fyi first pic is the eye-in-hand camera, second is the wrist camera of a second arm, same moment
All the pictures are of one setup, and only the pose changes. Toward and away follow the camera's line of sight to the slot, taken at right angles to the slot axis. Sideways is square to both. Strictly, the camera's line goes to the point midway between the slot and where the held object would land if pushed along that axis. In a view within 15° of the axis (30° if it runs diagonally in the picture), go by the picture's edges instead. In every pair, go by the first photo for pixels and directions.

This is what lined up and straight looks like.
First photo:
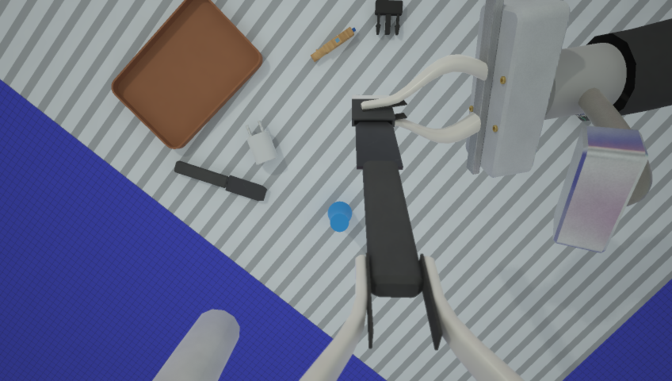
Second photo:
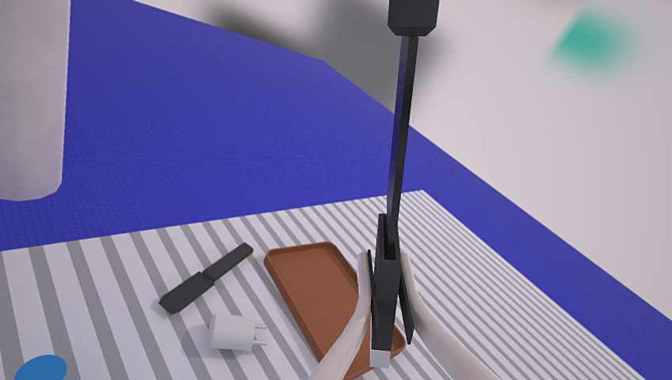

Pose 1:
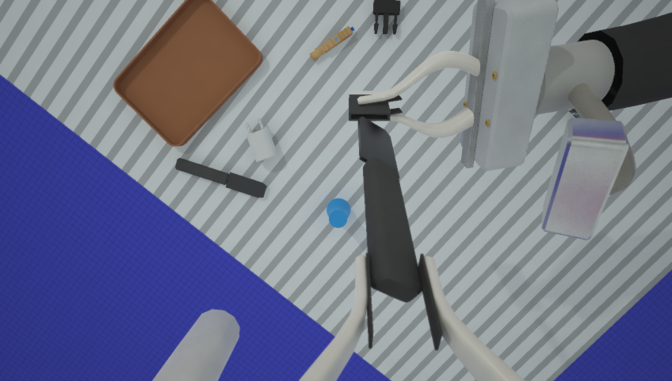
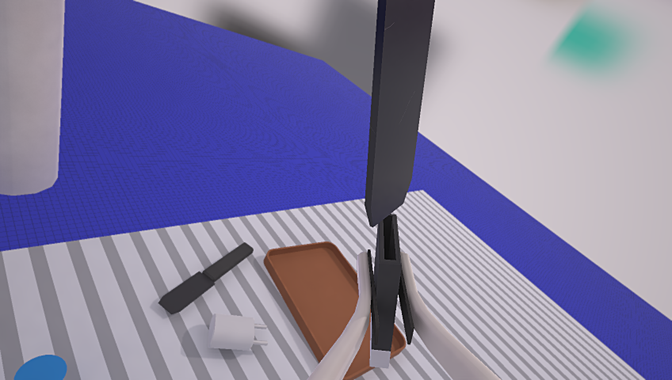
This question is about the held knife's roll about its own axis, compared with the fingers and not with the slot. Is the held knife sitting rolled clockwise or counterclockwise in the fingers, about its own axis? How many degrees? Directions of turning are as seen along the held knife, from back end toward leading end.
Clockwise, 31.5°

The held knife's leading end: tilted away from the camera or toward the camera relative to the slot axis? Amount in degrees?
Away, 0.2°

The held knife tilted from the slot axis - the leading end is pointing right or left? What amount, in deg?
0.0°

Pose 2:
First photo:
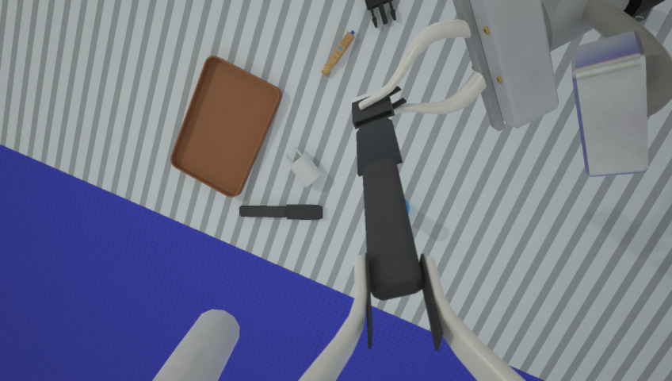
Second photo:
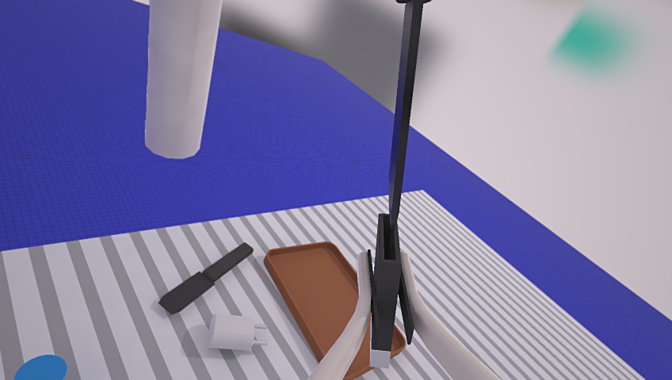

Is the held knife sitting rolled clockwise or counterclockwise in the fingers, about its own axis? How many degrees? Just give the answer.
Counterclockwise, 21.6°

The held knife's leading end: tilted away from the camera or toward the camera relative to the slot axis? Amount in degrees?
Away, 0.1°

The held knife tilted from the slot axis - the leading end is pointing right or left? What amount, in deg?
0.0°

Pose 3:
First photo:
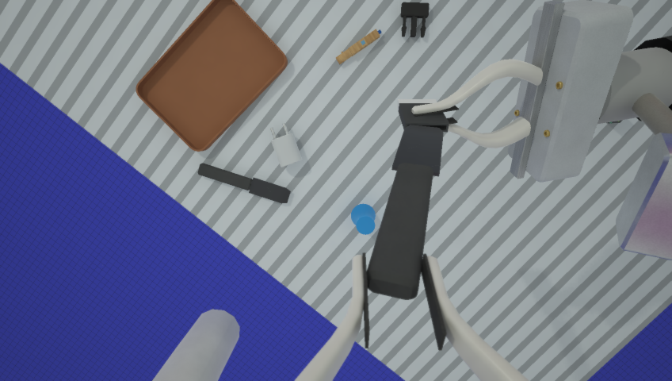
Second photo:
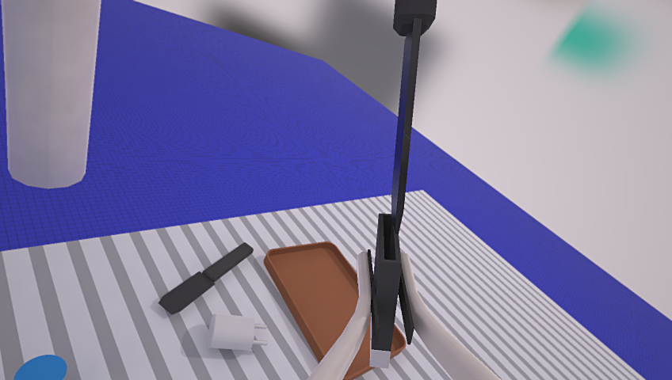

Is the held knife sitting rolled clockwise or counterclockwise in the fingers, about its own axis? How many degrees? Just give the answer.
Clockwise, 0.1°

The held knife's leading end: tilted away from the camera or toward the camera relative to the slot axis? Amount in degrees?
Away, 7.6°

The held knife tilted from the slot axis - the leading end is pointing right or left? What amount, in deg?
Right, 12.7°

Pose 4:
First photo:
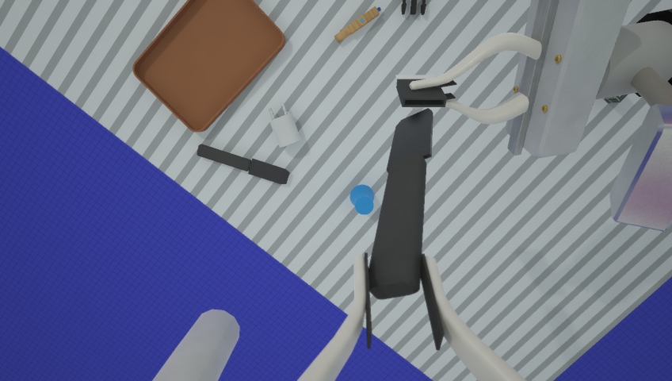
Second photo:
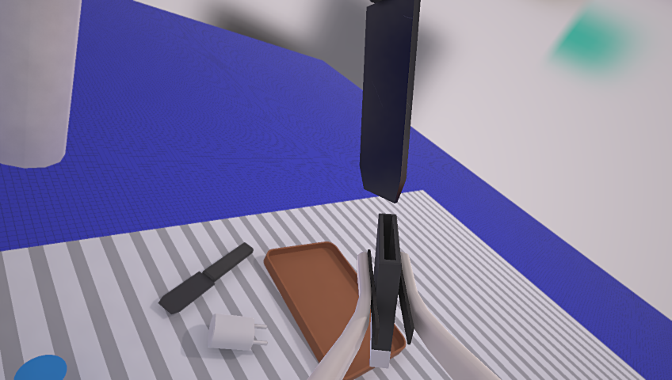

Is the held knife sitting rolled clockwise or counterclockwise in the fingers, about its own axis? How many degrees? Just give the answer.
Counterclockwise, 31.8°

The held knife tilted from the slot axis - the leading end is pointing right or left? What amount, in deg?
Right, 10.6°

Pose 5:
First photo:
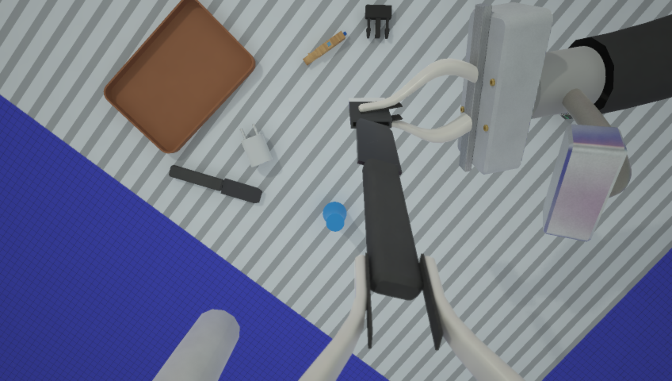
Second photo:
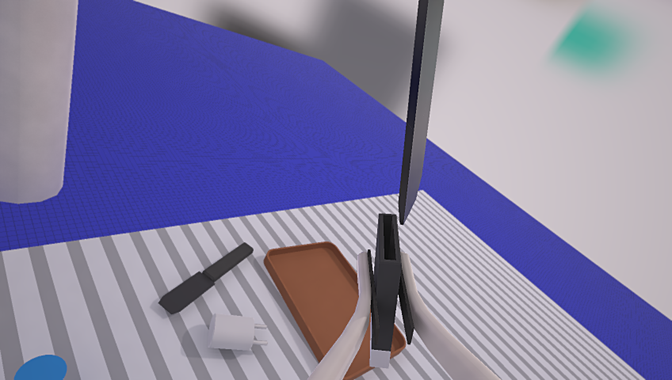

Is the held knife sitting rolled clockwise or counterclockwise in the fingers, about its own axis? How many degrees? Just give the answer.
Clockwise, 17.0°

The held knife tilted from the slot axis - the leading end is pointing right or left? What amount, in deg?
Right, 2.3°
